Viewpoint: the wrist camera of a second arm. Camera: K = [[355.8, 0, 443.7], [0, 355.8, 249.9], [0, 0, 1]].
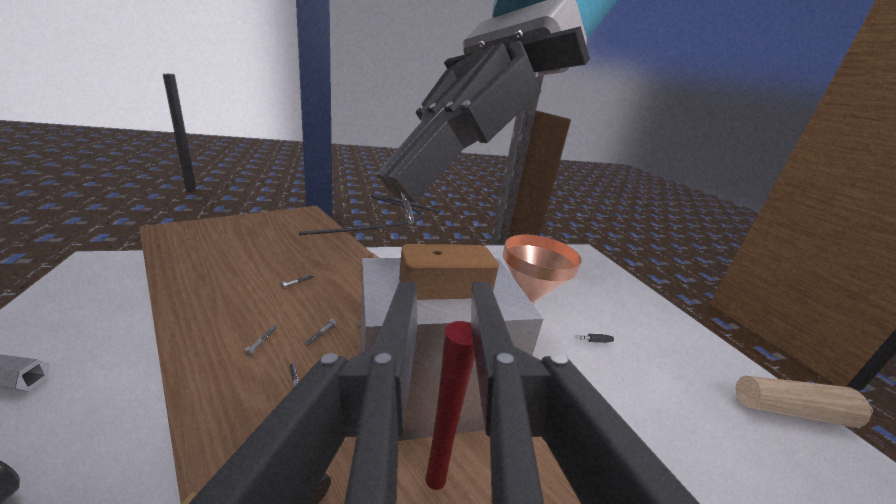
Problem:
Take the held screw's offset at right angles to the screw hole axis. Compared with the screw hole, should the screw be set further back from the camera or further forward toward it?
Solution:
Further forward
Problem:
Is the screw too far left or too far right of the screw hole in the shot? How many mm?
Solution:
Left, 17.4 mm
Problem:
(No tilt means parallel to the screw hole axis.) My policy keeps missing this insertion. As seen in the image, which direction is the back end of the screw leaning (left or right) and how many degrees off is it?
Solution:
Left, 18 degrees
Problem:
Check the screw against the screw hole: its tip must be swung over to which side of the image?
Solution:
Left
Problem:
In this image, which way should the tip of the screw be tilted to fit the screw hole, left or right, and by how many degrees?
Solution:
Left, 18 degrees
